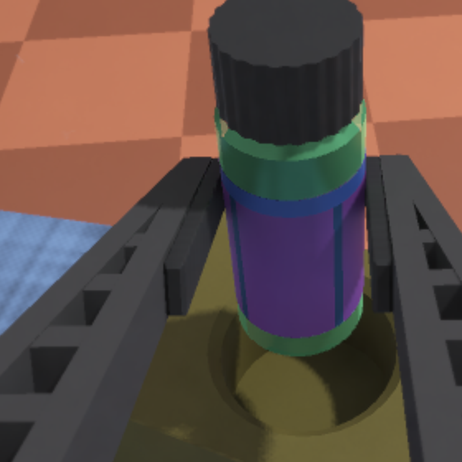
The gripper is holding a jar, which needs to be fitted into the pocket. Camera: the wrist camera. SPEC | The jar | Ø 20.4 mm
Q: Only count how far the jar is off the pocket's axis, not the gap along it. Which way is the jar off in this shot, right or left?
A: It's off to the left.
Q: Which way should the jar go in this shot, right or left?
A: It should go right.
